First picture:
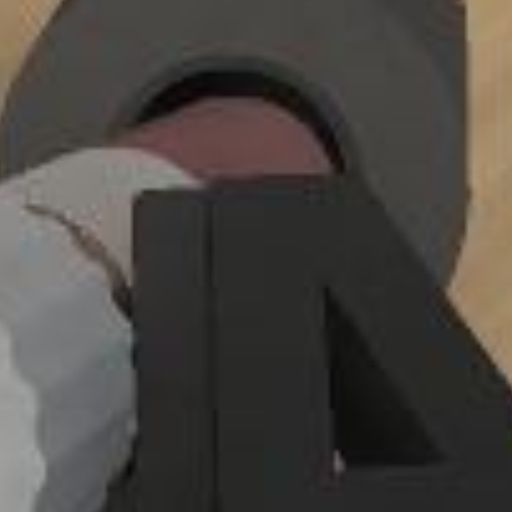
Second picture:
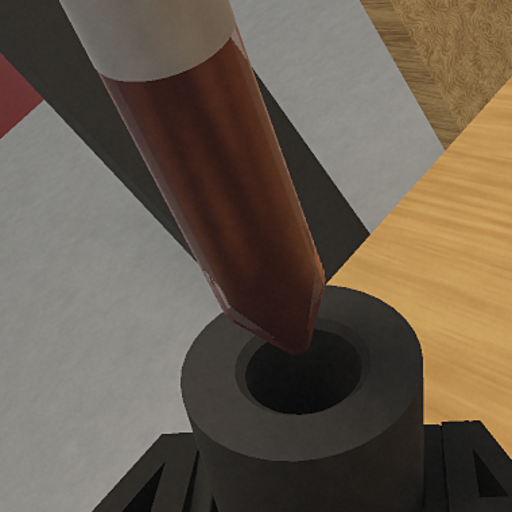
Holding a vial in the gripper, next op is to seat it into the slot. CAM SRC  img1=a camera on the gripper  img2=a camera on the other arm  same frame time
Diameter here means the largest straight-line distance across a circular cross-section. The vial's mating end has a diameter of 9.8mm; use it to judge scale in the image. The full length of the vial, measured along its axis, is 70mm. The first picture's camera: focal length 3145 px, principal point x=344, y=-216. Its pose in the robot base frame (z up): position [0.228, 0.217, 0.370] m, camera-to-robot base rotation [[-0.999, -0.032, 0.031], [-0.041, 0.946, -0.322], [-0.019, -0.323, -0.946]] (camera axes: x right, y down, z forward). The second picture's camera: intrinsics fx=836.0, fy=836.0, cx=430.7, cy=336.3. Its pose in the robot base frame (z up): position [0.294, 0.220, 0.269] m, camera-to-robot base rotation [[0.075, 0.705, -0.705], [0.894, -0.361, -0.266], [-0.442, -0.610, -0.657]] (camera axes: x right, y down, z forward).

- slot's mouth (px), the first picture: x=229, y=188
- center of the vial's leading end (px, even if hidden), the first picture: x=265, y=183
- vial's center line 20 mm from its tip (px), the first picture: x=185, y=233
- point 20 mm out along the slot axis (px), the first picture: x=195, y=310
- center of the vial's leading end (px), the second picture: x=297, y=345
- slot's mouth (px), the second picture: x=303, y=363
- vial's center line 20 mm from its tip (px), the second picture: x=232, y=195
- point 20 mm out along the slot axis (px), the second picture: x=276, y=194
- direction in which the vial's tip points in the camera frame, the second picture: [0.14, 0.61, 0.78]
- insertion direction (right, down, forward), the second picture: [0.00, 0.71, 0.71]
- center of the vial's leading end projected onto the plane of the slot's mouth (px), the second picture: x=298, y=350
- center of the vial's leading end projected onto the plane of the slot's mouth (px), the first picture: x=266, y=179
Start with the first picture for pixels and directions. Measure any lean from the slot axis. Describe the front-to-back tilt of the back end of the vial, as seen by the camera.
Leaning toward the camera
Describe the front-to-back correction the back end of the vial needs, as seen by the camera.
Leaning away from the camera
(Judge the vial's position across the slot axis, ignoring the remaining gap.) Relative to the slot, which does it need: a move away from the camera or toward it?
away
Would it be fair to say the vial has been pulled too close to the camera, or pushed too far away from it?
pulled
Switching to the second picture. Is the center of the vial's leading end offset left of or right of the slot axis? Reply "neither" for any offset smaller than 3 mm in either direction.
neither
